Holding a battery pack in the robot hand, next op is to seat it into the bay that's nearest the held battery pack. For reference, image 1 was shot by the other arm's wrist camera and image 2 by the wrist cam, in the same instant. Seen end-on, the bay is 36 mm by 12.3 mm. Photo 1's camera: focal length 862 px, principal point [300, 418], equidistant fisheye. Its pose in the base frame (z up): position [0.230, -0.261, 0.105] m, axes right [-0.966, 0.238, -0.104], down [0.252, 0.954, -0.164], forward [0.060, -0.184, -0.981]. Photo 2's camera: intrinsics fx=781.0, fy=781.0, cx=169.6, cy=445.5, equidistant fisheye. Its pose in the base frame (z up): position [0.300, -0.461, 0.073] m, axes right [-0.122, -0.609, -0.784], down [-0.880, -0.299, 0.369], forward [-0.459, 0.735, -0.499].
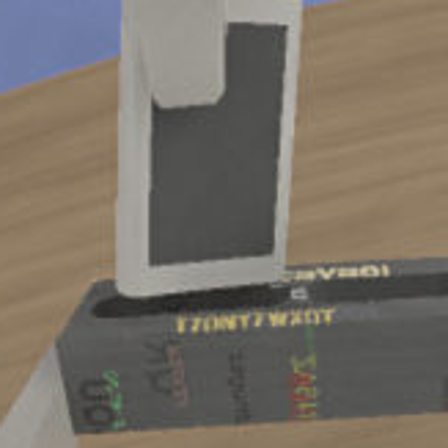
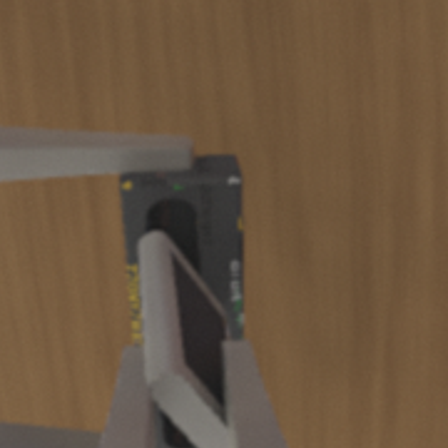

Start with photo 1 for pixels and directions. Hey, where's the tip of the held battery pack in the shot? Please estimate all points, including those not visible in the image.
[203, 283]
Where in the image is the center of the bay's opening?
[190, 299]
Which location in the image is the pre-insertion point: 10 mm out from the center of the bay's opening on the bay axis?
[184, 245]
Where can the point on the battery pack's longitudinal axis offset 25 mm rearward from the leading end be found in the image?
[208, 141]
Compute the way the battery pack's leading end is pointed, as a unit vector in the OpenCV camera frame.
[-0.07, 0.90, 0.43]
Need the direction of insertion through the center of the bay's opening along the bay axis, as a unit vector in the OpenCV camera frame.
[0.07, 0.88, 0.47]
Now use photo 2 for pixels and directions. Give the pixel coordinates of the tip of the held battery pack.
[182, 280]
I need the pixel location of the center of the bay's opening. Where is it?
[174, 268]
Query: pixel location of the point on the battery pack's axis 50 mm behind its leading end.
[202, 425]
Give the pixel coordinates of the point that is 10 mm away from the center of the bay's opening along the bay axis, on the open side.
[175, 286]
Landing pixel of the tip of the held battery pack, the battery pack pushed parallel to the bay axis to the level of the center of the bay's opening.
[182, 276]
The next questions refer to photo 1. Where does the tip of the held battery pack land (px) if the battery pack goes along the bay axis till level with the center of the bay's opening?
[204, 295]
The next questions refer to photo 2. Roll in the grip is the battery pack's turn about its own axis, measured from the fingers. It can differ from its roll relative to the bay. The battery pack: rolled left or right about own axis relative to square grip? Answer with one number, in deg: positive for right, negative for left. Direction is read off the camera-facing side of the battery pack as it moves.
-29.9
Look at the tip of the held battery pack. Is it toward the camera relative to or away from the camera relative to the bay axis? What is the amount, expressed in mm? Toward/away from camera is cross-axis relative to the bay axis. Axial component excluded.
away, 2.2 mm
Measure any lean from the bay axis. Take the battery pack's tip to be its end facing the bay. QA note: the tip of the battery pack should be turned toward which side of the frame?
Right
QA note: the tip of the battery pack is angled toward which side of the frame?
Left
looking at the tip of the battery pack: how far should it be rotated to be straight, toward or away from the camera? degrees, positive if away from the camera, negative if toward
+7.6°
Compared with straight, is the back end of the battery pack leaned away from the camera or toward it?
Away from the camera
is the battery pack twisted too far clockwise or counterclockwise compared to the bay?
counterclockwise
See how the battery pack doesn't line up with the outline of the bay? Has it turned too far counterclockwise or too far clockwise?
counterclockwise
